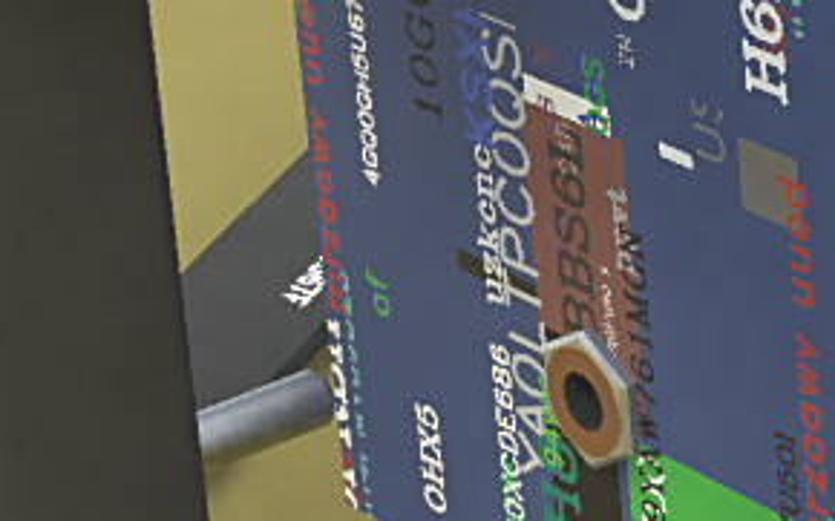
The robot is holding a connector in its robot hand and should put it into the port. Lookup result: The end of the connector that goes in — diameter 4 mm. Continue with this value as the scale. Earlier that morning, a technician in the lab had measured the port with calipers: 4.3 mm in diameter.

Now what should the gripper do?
Shift the connector 6.9 mm toward the bottom of the picture and 6.7 mm to the near side. Then slide it straight in.
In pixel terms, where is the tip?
[323, 395]
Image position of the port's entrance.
[583, 401]
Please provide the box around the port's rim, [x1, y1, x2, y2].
[563, 371, 603, 432]
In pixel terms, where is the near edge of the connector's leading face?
[332, 391]
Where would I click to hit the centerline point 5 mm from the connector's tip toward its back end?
[263, 418]
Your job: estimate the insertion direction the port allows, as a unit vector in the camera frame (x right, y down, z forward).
[0.86, -0.27, 0.44]
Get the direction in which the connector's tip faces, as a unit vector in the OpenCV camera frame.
[0.86, -0.27, 0.44]
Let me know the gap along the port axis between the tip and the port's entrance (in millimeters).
14.7 mm
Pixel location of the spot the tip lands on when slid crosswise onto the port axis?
[408, 472]
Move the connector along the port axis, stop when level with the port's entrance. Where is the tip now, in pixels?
[496, 327]
